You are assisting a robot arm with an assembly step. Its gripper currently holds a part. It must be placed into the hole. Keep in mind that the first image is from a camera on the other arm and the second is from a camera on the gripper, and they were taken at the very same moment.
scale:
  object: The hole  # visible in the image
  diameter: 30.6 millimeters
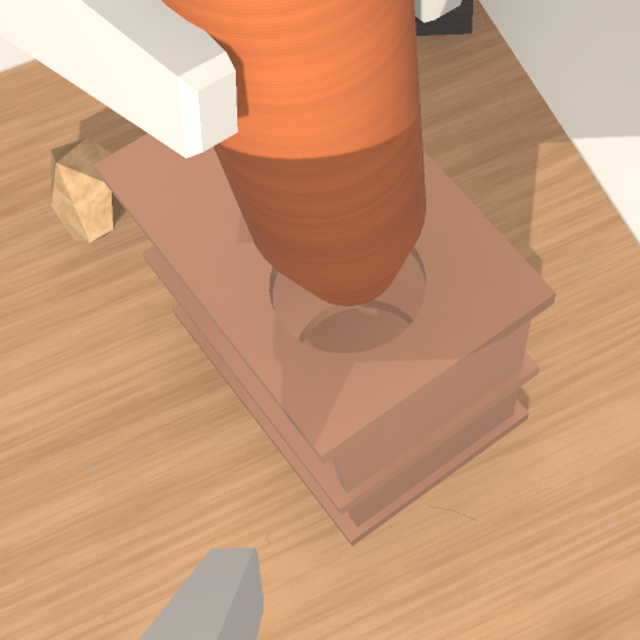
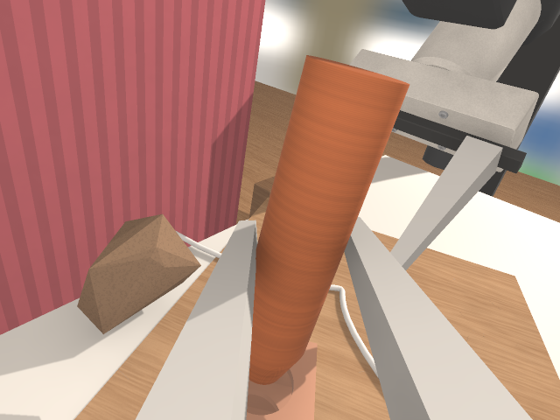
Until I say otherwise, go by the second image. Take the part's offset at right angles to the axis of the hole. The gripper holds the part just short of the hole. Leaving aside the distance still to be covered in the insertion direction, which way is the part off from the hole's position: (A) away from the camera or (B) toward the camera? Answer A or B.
A

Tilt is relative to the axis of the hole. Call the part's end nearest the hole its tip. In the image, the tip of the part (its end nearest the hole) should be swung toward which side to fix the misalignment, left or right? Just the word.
right

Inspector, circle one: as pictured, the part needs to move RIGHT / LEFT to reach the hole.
Right

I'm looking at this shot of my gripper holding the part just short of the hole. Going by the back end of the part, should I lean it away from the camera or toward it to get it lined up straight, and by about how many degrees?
Toward the camera, 3°

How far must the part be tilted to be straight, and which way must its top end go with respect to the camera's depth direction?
3 degrees, top end toward the camera
